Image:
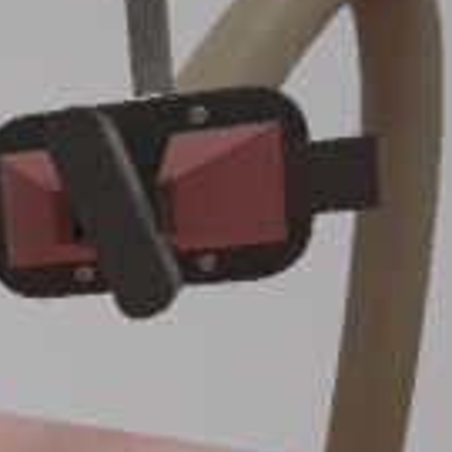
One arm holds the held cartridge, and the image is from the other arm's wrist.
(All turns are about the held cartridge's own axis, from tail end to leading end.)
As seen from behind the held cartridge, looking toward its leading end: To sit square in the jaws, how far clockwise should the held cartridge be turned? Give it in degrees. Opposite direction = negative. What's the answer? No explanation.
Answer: -20
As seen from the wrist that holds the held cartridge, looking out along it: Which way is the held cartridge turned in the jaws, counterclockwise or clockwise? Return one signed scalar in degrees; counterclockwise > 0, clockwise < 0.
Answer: -20
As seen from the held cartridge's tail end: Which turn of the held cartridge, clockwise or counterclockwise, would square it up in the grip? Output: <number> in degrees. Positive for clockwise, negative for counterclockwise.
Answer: -20
